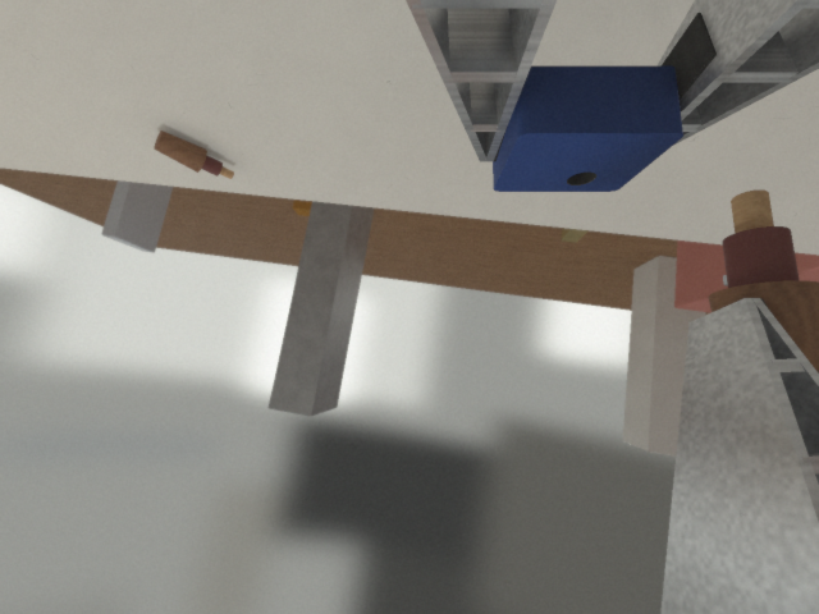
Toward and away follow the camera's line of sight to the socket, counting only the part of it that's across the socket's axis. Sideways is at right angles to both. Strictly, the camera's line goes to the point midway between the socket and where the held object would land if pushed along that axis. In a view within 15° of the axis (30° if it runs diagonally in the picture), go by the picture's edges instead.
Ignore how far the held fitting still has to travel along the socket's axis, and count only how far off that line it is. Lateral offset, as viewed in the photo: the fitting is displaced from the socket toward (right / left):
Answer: Right

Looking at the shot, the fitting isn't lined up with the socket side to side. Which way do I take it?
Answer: Left

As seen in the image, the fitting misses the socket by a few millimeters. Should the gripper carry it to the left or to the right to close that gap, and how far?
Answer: To the left, 32.2 mm

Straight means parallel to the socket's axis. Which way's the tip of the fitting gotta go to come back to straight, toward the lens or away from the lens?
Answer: Toward

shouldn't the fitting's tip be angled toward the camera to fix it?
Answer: yes

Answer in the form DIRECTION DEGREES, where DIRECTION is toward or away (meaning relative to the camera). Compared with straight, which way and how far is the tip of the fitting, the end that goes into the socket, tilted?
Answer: away 5
